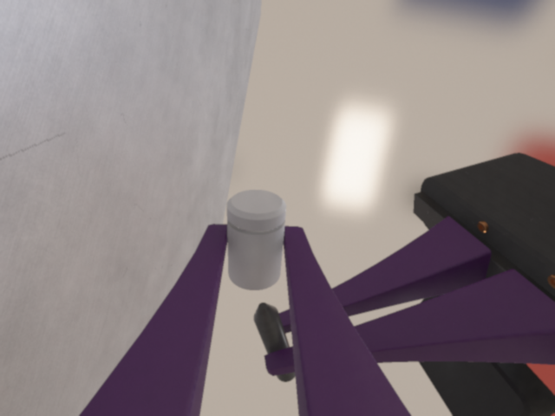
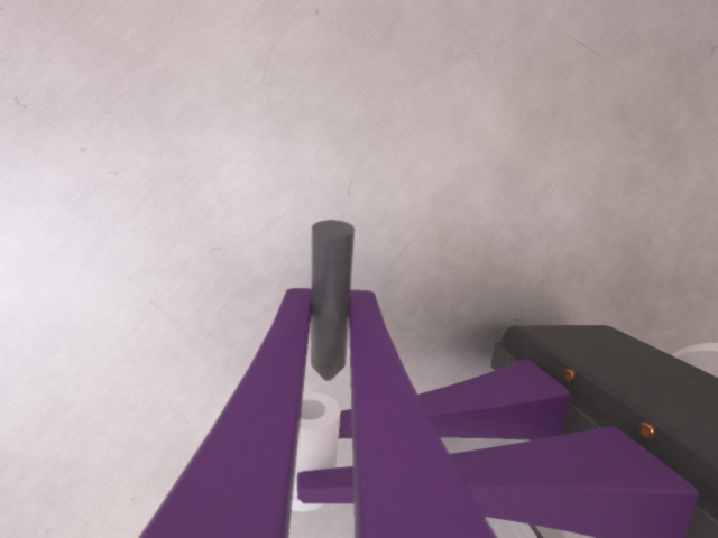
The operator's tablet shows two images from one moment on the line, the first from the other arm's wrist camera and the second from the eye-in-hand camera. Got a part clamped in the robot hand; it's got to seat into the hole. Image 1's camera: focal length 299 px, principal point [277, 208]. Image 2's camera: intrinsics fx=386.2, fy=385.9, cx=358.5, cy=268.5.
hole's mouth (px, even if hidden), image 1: [254, 271]
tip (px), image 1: [262, 305]
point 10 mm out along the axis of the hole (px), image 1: [253, 292]
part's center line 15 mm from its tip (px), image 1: [271, 330]
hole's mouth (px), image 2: [309, 409]
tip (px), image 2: [327, 376]
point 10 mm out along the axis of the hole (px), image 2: [310, 378]
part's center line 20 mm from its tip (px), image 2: [329, 320]
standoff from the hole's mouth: 12.3 mm
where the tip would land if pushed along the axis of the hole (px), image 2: [325, 415]
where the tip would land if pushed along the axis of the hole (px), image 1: [263, 280]
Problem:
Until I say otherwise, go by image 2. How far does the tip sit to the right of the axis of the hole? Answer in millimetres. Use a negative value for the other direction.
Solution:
4.8
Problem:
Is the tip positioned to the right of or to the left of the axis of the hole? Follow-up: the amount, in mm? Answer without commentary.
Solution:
right, 4.8 mm
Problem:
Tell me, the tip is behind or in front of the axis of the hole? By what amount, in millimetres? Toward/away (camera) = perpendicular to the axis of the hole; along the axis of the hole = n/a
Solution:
in front, 2.7 mm
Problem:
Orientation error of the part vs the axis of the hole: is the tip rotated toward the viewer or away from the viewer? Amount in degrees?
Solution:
away, 16 deg
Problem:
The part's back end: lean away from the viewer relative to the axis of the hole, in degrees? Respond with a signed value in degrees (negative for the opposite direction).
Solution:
-16
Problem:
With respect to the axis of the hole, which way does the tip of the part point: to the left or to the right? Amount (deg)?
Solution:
right, 2 deg
